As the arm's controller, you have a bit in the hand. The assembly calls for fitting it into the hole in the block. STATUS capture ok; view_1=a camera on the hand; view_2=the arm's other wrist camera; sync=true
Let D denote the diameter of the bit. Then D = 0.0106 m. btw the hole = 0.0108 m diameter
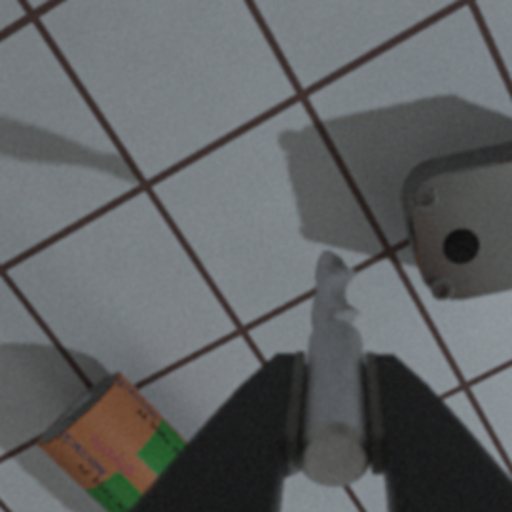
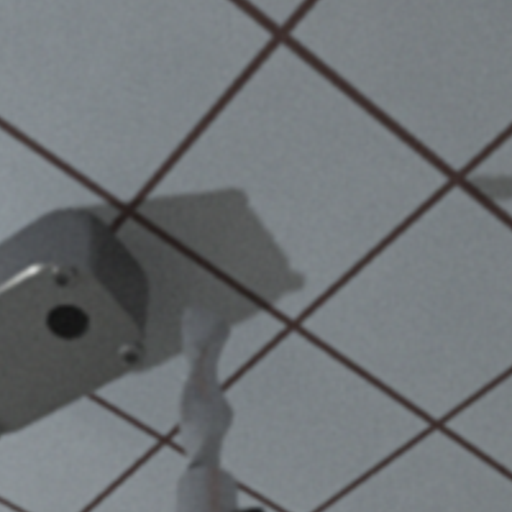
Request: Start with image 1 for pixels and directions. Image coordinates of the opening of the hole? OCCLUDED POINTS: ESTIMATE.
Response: (461, 246)
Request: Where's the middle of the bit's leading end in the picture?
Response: (336, 266)
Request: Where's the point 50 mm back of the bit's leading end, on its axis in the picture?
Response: (335, 344)
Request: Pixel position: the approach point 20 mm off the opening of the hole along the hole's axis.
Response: (474, 267)
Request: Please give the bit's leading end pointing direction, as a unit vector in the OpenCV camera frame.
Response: [-0.03, -0.33, 0.94]
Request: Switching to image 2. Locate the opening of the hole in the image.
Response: (68, 322)
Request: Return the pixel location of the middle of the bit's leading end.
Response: (205, 319)
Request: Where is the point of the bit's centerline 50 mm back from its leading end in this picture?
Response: (206, 487)
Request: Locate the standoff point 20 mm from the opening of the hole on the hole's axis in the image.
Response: (57, 374)
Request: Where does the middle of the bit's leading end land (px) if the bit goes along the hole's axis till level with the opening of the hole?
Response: (205, 275)
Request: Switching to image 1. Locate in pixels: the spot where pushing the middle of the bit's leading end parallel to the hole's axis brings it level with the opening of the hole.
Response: (336, 247)
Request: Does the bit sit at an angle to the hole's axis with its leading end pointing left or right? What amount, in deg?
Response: 0°
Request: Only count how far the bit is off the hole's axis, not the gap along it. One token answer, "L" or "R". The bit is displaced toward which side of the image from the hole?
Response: L
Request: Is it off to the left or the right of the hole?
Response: left
